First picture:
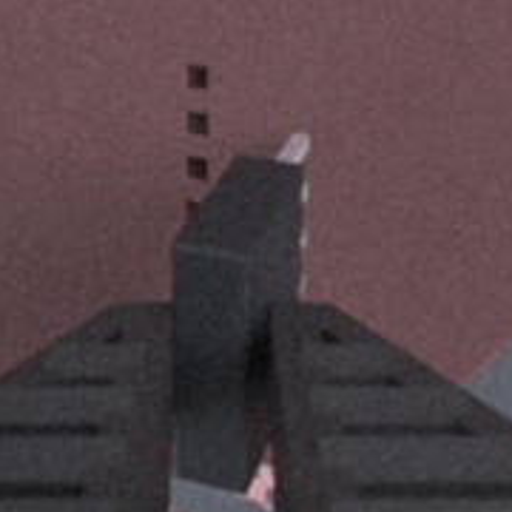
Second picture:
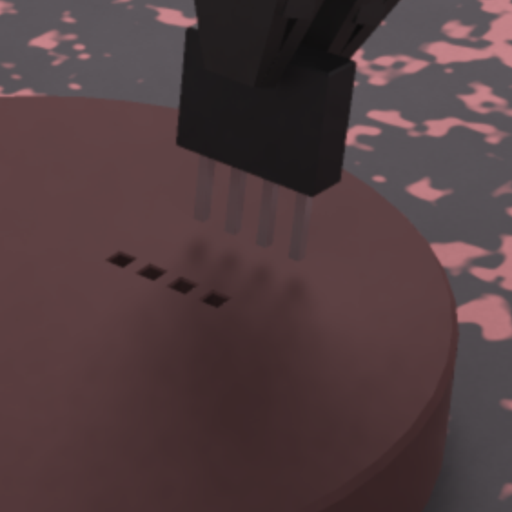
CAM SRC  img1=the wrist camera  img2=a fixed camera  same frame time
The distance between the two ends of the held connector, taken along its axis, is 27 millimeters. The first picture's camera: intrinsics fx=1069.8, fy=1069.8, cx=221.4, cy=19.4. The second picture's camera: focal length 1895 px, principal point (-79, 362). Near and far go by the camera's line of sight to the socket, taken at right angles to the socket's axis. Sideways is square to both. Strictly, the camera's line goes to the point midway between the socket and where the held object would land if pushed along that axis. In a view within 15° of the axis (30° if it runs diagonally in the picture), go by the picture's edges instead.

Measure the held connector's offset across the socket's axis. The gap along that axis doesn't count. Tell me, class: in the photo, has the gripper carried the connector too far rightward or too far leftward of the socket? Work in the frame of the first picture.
It has carried it too far rightward.

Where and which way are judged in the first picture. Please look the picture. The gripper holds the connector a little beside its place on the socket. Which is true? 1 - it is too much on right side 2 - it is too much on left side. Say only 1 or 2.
1

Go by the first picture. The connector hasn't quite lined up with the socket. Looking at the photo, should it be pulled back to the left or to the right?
It should be pulled back to the left.

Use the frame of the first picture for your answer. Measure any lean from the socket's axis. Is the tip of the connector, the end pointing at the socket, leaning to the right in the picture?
No
